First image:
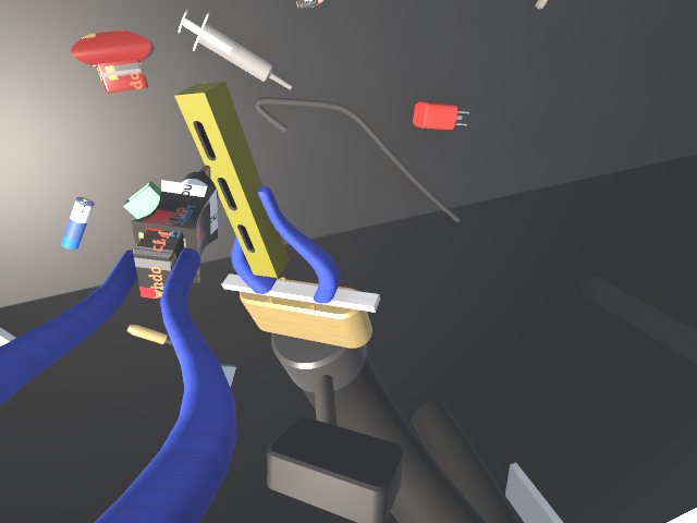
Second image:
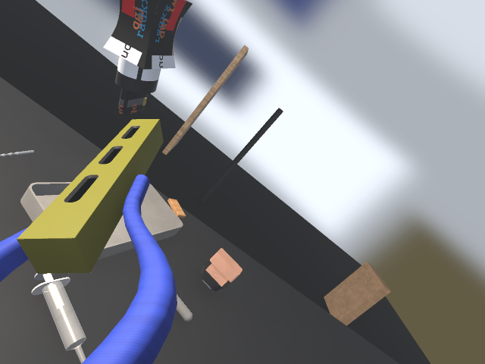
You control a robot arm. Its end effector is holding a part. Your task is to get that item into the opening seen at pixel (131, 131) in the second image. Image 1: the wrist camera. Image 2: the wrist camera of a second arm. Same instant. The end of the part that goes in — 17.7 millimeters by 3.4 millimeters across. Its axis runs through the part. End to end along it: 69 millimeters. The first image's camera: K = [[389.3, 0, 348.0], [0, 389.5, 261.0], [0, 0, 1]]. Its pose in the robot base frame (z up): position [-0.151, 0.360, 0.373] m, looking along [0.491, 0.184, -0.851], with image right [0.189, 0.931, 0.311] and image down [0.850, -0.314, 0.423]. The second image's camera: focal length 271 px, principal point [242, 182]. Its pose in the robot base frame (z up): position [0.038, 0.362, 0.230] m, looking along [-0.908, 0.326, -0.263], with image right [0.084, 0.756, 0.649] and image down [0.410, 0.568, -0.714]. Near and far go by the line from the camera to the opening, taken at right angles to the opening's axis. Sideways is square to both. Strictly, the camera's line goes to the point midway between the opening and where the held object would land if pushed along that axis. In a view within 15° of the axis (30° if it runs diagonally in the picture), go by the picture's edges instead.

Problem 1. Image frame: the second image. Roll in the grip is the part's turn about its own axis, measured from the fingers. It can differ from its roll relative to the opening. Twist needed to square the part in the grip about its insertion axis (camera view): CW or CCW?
CCW
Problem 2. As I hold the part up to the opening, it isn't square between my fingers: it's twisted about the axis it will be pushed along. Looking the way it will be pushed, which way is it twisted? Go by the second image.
Clockwise
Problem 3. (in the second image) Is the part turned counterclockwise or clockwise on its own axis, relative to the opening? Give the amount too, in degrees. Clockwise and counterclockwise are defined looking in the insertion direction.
21.3° clockwise
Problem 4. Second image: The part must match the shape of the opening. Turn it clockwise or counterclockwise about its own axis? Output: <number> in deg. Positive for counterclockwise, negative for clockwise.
21.3
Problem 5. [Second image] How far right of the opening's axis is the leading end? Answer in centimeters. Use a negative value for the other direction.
0.24
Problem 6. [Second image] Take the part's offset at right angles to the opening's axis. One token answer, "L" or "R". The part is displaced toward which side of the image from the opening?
R
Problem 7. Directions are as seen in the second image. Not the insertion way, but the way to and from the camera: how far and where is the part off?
14.0 mm too close to the camera
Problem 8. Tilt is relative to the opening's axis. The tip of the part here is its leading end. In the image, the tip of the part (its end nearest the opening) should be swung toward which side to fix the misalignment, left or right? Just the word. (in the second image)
right
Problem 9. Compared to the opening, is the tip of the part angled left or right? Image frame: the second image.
Left.
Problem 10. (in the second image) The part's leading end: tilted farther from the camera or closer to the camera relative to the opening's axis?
Farther
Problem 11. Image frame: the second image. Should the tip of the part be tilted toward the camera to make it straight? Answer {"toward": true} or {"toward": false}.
{"toward": true}
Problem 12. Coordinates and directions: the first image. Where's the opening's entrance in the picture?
[204, 141]
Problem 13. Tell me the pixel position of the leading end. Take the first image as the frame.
[207, 180]
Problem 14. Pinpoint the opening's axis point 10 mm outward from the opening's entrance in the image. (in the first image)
[191, 150]
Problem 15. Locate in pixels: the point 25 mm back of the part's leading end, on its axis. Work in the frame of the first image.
[192, 208]
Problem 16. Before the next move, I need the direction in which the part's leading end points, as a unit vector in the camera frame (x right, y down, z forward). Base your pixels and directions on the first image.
[-0.03, -0.63, 0.78]
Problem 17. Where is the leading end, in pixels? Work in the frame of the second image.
[131, 111]
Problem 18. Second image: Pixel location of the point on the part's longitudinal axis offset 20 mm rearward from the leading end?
[139, 73]
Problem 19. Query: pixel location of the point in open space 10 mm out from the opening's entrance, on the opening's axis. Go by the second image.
[127, 114]
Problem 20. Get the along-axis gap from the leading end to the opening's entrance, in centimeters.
1.56
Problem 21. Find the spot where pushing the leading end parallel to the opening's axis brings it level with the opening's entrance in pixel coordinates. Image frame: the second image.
[137, 140]
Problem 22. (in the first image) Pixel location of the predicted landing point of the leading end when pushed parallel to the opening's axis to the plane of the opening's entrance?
[226, 164]
